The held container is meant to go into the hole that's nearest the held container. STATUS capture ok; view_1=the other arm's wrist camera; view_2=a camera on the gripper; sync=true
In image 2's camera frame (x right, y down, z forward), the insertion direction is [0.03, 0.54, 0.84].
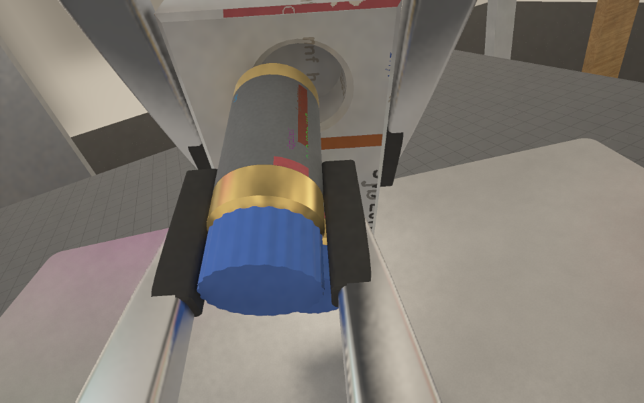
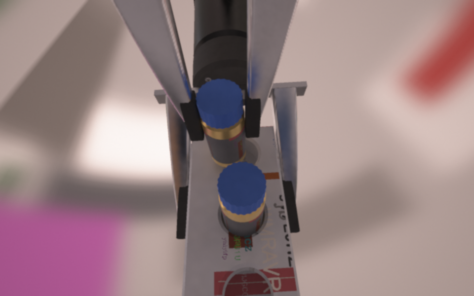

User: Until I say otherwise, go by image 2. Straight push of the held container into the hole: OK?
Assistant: Not yet. Tilt the held container's back end 4° away from the viewer, pivoting on its leading end. Move the held container 7.5 mm to the right. Then slide it straight in.
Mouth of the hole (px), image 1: [301, 92]
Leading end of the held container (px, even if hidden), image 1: [277, 98]
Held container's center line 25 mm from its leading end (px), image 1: [272, 156]
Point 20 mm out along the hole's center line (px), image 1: [302, 131]
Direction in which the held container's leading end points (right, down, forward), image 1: [-0.04, -0.79, 0.62]
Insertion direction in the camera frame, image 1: [-0.05, -0.74, 0.67]
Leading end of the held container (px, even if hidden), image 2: [228, 152]
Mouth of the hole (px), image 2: [239, 152]
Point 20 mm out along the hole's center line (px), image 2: [238, 136]
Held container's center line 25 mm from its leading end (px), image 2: [225, 134]
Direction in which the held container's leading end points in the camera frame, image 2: [0.05, 0.47, 0.88]
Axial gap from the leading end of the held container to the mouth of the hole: 1.8 mm
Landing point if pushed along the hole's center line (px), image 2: [228, 153]
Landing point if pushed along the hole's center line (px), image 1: [277, 95]
